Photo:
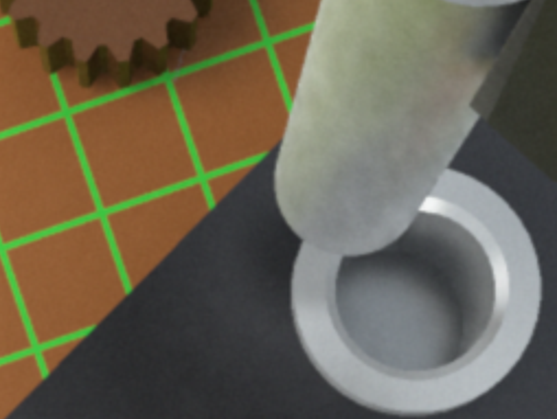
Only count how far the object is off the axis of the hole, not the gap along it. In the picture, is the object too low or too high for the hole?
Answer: It's too high in the picture.
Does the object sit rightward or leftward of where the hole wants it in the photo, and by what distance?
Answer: Leftward, 11 mm
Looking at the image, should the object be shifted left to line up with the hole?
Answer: No
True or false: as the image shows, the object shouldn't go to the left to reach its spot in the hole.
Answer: True
